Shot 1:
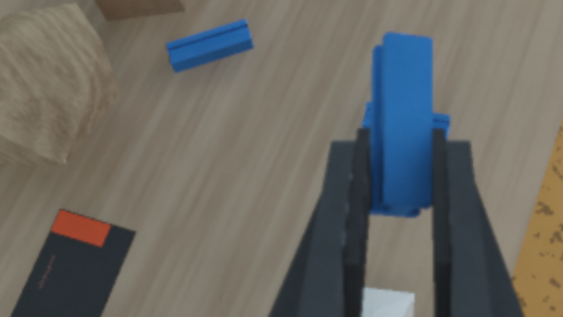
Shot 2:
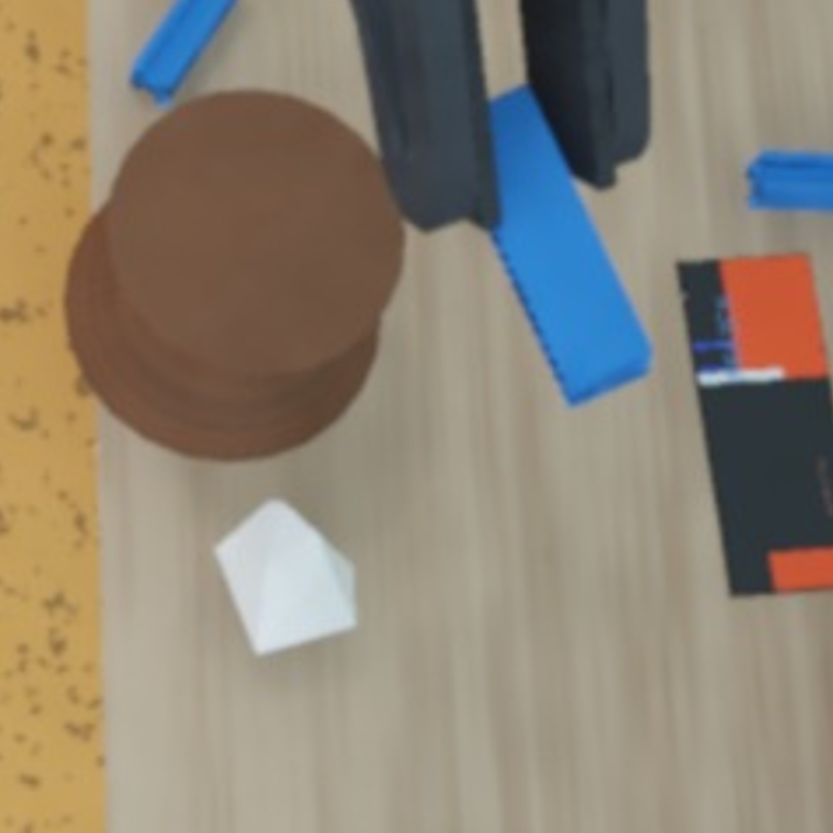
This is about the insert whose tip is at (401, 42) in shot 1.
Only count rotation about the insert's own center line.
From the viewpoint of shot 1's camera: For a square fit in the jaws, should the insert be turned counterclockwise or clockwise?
counterclockwise
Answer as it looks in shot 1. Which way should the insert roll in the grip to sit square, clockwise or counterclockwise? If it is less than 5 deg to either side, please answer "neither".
counterclockwise
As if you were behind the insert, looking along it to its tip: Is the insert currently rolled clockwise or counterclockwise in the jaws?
clockwise
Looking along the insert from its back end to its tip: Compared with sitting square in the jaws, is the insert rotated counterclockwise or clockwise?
clockwise
